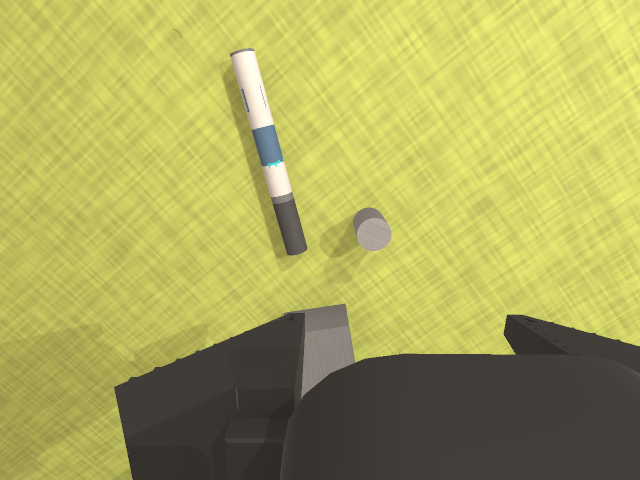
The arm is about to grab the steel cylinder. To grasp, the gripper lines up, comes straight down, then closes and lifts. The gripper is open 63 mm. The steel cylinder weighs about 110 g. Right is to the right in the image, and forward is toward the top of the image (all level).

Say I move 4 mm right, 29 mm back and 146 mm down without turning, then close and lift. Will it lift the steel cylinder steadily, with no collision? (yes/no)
no
